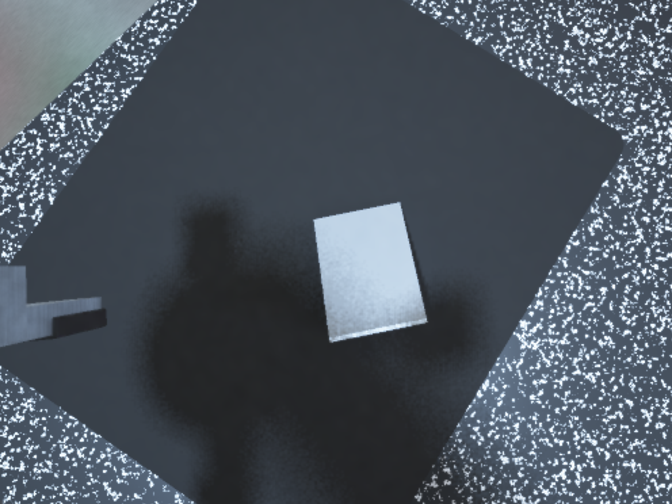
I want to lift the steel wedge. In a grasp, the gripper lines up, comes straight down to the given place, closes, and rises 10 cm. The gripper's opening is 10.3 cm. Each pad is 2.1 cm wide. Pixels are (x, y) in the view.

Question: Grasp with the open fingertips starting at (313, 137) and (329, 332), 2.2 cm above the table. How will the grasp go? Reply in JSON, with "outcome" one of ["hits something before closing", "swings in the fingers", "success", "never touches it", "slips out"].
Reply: {"outcome": "hits something before closing"}
